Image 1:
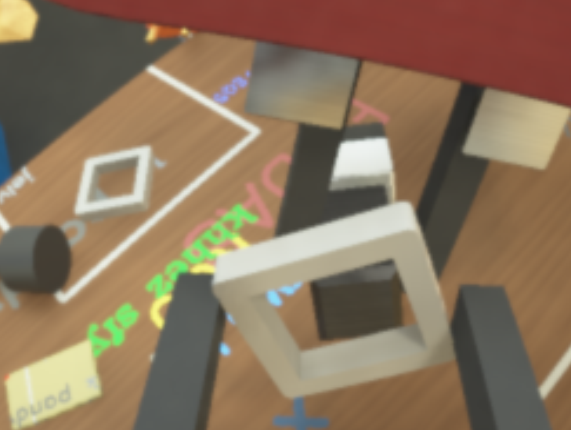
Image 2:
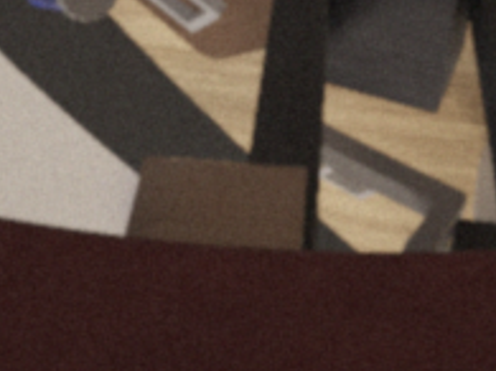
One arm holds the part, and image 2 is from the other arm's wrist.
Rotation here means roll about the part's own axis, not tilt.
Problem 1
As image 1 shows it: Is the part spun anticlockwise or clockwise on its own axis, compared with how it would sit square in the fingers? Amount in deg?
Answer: 23° anticlockwise
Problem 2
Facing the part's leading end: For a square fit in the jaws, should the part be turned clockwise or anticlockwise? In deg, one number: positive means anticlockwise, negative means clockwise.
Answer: +23
